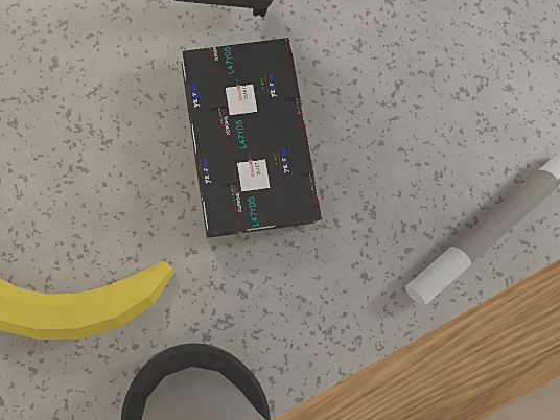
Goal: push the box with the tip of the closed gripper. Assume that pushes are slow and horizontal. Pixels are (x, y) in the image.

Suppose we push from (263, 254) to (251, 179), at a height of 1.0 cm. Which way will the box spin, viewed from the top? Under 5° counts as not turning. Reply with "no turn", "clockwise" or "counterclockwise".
no turn
